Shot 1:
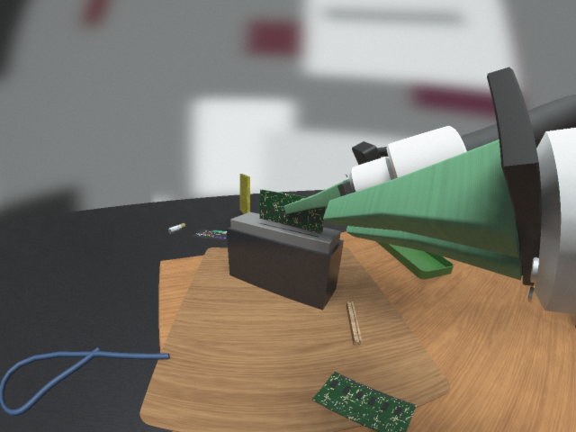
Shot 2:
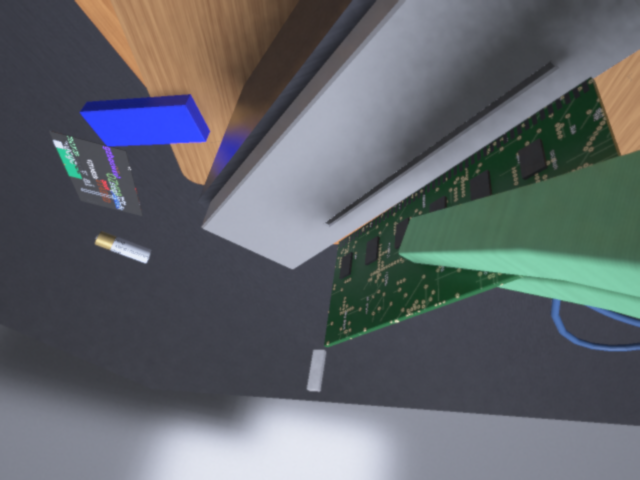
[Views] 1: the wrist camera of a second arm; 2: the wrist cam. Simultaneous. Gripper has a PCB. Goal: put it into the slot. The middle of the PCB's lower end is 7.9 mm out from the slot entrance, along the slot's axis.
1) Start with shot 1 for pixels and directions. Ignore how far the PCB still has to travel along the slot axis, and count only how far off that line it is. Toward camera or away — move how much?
6.2 mm away from the camera.

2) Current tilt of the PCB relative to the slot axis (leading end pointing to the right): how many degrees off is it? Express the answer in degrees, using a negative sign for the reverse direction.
-1

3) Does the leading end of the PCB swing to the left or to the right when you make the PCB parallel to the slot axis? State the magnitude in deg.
1° right
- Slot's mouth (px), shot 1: [286, 229]
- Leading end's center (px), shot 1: [288, 225]
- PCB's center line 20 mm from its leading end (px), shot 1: [289, 210]
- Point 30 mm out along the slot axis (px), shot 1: [287, 207]
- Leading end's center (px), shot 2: [432, 182]
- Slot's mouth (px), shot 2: [410, 166]
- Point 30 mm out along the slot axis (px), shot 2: [406, 245]
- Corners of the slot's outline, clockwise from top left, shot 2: [327, 222], [542, 69], [547, 73], [331, 224]
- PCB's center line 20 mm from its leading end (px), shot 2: [432, 236]
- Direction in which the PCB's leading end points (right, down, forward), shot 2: [0.14, -0.82, 0.55]
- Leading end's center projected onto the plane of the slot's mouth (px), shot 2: [432, 162]
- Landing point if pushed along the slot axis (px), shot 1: [288, 231]

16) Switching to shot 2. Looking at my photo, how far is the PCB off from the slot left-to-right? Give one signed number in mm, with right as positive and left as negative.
+6.9 mm

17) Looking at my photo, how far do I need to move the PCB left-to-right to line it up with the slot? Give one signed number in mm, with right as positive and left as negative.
-6.9 mm
